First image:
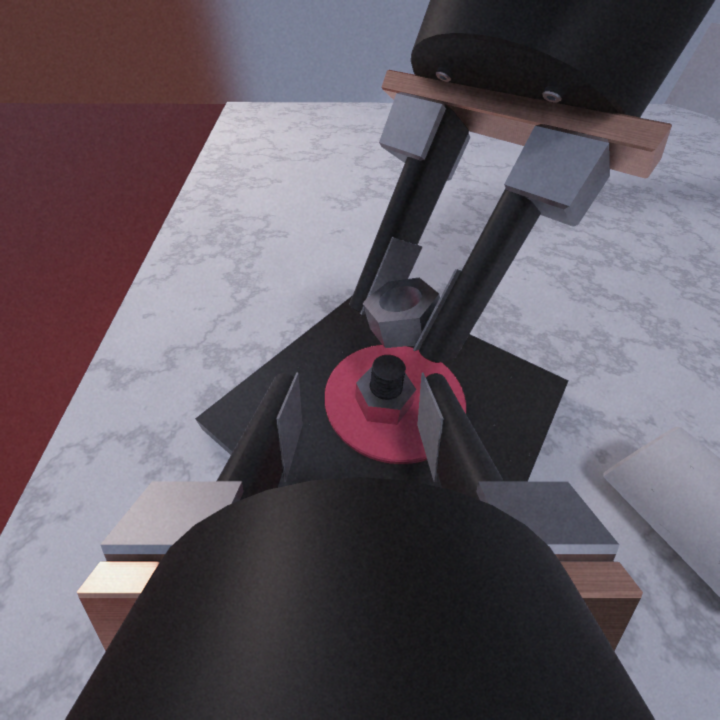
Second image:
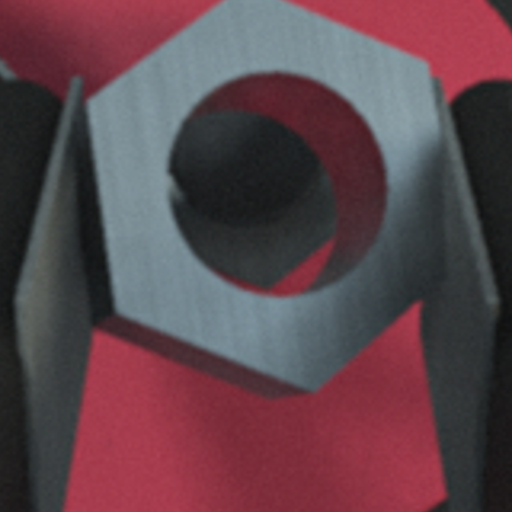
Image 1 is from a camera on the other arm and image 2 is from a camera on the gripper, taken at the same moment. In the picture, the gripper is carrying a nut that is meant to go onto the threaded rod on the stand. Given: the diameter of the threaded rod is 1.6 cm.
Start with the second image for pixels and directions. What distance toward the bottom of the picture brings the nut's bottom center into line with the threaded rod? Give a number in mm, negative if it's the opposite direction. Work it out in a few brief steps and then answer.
Bottom at (238, 210), threaded rod at (245, 140)
Gap along the axis ≈ 21.4 mm
Pushed straight on, it lands at (240, 209)
Its miss has a component of 68.0 px toward the bottom of the picture
Scale that way ≈ 10.83 px/mm
Offset = 68.0 / 10.83 = 6.3 mm
=> -6.3
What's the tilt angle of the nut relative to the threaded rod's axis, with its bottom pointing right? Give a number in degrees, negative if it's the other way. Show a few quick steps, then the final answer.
Bottom at (238, 210)
10 mm back along its center line: (267, 190)
If it were straight, that would be at (236, 211)
The difference has a component of 30.9 px right
At about 13.67 px/mm, that's 30.9 / 13.67 = 2.3 mm
Its top leans asin(2.3 / 10) = 13° that way, so its bottom points left
=> -13
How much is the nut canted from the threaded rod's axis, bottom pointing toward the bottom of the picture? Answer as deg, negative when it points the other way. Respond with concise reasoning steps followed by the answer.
Bottom at (238, 210)
10 mm back along its center line: (267, 190)
If it were straight, that would be at (236, 211)
The difference has a component of 21.3 px toward the top of the picture
At about 13.76 px/mm, that's 21.3 / 13.76 = 1.5 mm
Its top leans asin(1.5 / 10) = 9° that way, so its bottom points toward the bottom of the picture
=> 9
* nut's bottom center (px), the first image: (405, 325)
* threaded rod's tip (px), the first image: (389, 366)
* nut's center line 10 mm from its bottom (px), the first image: (401, 306)
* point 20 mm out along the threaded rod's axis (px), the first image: (393, 334)
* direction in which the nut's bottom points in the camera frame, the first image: [0.24, 0.68, 0.69]
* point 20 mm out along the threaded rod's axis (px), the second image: (244, 131)
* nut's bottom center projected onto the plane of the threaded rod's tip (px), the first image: (398, 359)
